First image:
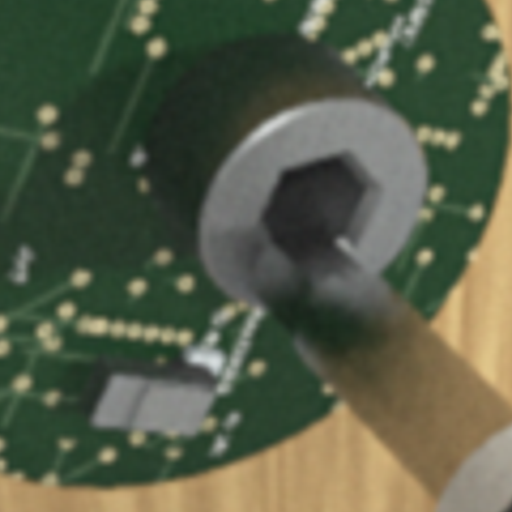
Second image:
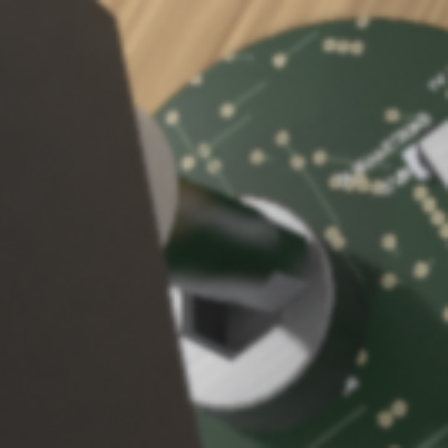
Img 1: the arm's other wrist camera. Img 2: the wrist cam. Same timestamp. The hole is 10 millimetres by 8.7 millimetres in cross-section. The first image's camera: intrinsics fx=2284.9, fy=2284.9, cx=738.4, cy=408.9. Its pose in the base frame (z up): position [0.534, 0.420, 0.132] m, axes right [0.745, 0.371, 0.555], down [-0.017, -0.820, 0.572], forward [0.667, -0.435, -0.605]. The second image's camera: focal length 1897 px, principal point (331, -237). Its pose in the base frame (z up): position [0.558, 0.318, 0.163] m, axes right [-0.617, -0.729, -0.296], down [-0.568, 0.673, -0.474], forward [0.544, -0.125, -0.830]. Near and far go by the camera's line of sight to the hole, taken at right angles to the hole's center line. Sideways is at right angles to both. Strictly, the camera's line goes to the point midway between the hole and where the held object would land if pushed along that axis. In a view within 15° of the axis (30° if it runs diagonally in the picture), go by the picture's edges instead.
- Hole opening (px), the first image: (318, 211)
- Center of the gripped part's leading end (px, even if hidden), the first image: (294, 268)
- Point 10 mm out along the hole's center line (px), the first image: (373, 275)
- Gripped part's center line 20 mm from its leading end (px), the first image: (401, 378)
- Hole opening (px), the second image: (230, 298)
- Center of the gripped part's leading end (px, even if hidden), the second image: (273, 264)
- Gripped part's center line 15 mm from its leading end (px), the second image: (212, 244)
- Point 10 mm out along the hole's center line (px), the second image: (193, 273)
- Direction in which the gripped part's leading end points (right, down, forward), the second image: [0.34, 0.36, 0.87]
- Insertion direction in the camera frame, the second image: [0.30, 0.47, 0.83]
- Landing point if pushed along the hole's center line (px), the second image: (275, 266)
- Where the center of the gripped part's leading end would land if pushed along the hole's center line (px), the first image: (291, 265)
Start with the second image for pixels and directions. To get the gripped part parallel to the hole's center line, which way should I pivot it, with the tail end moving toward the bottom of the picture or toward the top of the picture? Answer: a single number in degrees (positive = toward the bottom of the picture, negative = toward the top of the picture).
-7.0
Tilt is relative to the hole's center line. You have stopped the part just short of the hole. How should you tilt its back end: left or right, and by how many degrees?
Right, 3.1°
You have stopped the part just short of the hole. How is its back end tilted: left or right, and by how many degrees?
Left, 3.1°
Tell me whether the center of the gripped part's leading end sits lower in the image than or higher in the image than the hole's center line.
Higher
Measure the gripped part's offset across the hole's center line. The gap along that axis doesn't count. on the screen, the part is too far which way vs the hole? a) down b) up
b
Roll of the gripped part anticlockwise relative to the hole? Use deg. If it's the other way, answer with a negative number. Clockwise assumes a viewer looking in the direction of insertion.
-1.4
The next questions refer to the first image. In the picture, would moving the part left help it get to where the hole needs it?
No
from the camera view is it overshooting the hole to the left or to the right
to the left
